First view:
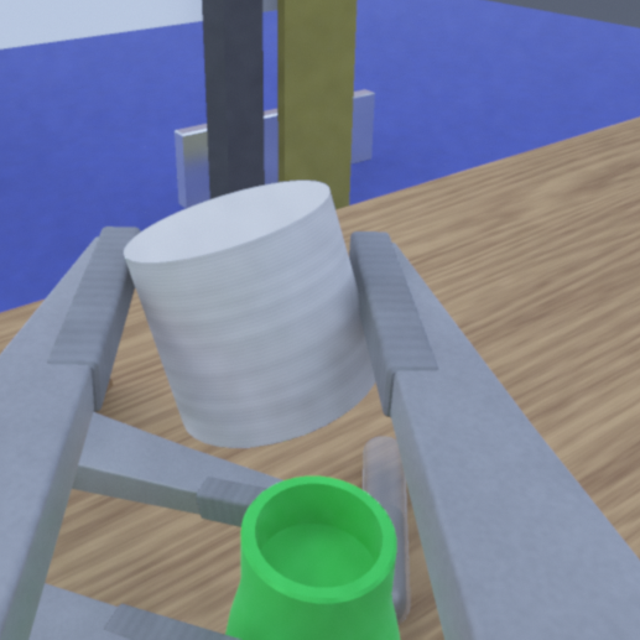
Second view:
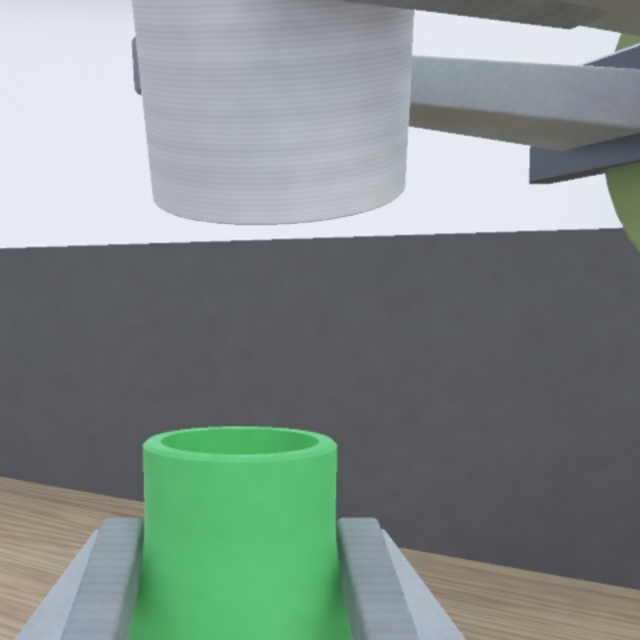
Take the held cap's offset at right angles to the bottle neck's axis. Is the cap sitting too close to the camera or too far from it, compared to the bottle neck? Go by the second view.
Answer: Too close

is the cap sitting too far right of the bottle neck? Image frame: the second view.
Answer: yes

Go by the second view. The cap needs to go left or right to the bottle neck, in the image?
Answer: Left

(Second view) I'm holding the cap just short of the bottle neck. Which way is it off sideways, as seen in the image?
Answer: Right.

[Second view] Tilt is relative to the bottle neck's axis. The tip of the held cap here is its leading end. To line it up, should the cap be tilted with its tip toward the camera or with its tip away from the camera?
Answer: Tilt it 20.2° with its tip toward the camera.

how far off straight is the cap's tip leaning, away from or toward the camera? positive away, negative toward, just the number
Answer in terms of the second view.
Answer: +20.2°

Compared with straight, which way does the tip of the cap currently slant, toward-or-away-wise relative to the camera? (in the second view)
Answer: Away from the camera

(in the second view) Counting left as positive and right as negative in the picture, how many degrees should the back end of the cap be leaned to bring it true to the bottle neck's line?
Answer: -2.6°

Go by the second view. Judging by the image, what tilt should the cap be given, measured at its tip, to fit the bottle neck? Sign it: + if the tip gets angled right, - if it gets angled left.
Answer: -2.6°

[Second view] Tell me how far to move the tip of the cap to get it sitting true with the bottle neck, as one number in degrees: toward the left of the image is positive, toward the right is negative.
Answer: 2.6°
